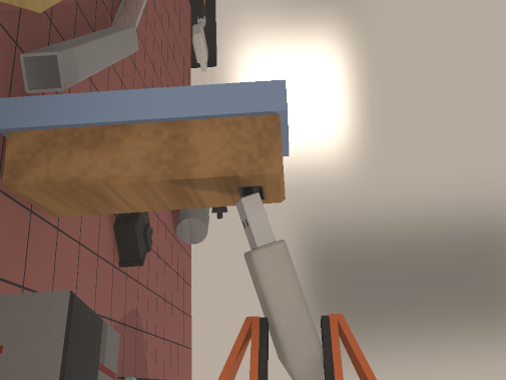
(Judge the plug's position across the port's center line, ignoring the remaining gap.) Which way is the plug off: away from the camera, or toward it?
toward
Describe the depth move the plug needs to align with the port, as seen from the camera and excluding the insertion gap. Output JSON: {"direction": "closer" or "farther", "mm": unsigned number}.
{"direction": "farther", "mm": 3.9}
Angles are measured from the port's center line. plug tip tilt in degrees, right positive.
-16
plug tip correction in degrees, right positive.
16
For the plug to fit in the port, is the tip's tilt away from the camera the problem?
No
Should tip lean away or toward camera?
away
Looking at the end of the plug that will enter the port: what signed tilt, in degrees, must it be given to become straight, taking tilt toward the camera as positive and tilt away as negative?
-10°
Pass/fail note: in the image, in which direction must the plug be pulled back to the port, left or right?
Right
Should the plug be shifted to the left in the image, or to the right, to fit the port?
It should be shifted to the right.
